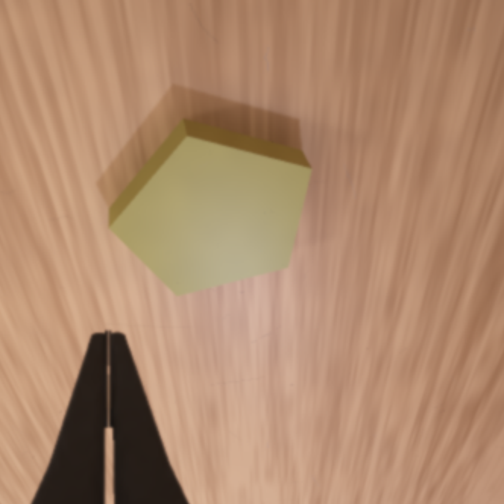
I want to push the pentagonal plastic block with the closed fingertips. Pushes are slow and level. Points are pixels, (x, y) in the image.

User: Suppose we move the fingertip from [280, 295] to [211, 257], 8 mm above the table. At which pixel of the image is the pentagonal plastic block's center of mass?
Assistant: [211, 214]

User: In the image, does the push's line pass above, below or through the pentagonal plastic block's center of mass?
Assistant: Below it

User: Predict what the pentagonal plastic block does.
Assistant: It slides, and turns clockwise by about 15° (seen from above).
